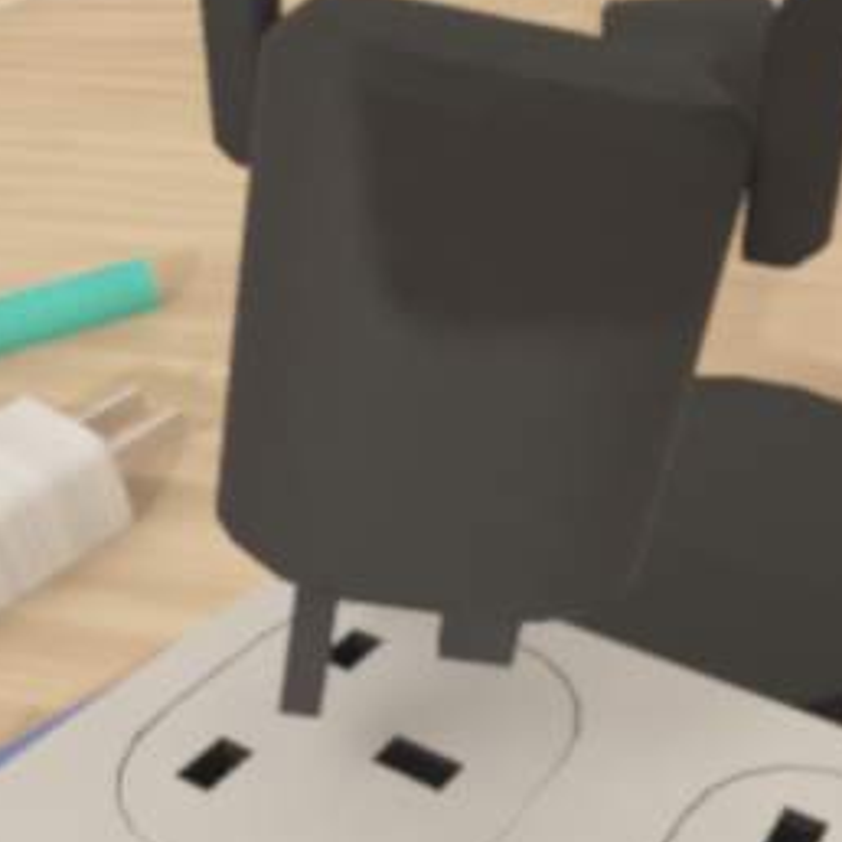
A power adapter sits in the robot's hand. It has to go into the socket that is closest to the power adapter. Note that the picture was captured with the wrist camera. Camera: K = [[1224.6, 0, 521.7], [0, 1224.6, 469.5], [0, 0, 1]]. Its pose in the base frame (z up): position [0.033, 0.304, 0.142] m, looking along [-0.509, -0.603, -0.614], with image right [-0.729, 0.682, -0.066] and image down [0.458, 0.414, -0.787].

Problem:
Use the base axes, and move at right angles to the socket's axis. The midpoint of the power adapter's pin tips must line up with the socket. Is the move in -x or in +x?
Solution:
+x

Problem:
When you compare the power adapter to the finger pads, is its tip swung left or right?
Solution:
Left

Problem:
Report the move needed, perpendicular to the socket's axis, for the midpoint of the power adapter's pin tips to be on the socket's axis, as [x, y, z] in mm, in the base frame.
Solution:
[7.2, 1.5, 1.3]

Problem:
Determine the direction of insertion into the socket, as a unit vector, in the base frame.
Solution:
[0.17, 0.05, -0.98]

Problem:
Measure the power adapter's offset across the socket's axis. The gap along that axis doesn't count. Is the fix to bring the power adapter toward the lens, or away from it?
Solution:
Toward the lens, 5 mm.

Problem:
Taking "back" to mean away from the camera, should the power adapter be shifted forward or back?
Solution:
forward

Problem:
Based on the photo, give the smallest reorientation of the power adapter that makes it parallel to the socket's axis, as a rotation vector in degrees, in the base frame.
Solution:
[4, 10, 1]

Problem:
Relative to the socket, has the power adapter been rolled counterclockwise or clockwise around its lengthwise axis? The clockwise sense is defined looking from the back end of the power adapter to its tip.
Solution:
Counterclockwise

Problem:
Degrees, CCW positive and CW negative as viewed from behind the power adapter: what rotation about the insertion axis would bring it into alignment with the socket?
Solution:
-34°

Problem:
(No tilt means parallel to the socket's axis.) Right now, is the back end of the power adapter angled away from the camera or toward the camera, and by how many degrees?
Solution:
Away from the camera, 2 degrees

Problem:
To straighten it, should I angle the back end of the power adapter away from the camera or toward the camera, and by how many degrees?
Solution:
Toward the camera, 2 degrees

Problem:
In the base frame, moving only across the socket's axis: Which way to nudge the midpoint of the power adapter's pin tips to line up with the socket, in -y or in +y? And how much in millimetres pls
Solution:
+y, 1 mm

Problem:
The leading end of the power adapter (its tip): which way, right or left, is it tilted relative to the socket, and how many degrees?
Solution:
Left, 10°

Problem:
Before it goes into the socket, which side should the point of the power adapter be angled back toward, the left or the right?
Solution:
It should be angled back toward the right.
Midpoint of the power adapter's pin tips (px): [403, 645]
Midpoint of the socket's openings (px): [358, 735]
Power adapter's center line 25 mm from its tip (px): [443, 433]
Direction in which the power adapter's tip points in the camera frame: [-0.20, 0.88, 0.43]
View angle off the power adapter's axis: 55°
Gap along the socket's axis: 7 mm
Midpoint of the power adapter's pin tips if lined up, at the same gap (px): [355, 682]
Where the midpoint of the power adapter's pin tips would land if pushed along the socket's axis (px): [404, 698]
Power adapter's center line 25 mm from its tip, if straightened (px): [397, 435]
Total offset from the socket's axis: 7 mm
